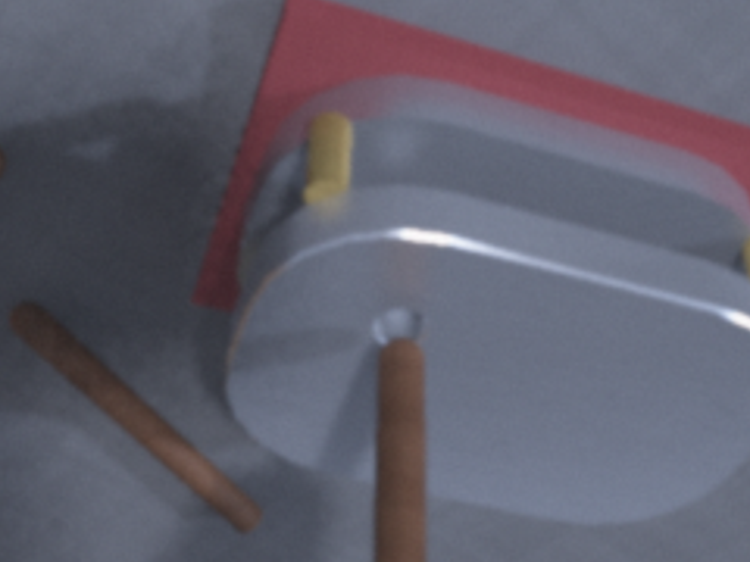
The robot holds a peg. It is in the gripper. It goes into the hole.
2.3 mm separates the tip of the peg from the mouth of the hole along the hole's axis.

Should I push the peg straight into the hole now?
Yes. It's lined up and straight, so slide it straight in.
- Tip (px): (401, 343)
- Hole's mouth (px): (401, 328)
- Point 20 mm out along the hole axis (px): (399, 464)
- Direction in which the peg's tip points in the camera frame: [0.01, -0.78, 0.63]
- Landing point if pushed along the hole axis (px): (401, 328)
